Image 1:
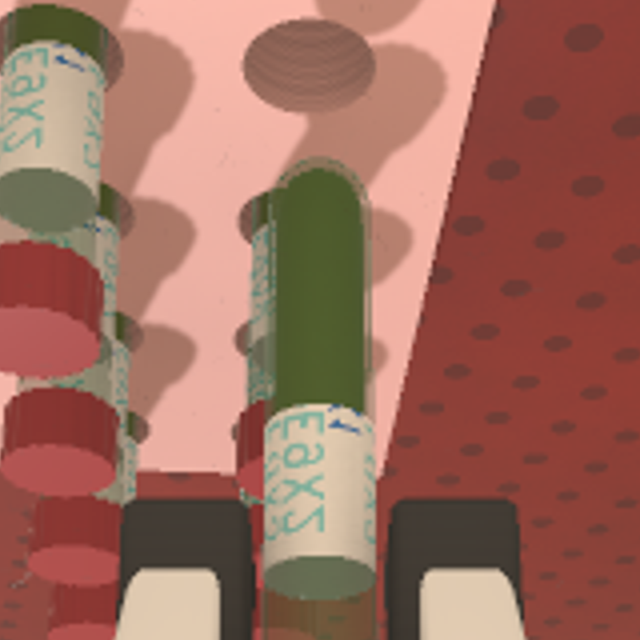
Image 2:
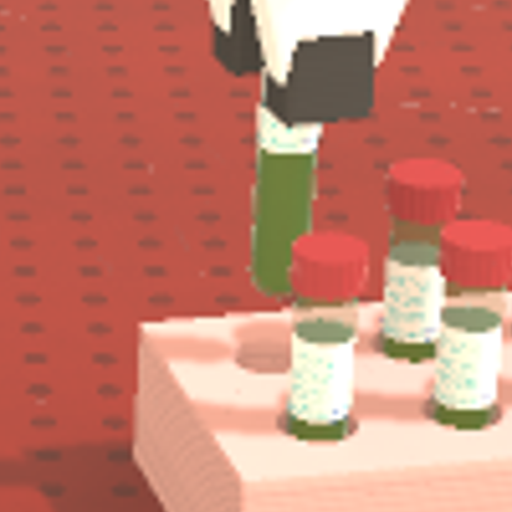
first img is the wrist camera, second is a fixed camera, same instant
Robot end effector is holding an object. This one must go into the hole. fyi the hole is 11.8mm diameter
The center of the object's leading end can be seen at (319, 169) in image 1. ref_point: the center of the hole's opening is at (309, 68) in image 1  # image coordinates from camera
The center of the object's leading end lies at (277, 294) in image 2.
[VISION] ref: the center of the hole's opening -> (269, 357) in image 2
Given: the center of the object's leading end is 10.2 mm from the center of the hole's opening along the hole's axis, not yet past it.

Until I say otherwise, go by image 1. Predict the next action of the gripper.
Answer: It's lined up and straight, so push it straight in.
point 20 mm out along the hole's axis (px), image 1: (308, 260)
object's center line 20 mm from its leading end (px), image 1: (319, 371)
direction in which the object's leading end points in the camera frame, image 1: [0.00, -0.93, 0.36]
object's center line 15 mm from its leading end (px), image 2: (283, 206)
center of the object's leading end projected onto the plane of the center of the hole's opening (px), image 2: (272, 354)
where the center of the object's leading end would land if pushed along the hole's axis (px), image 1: (319, 75)
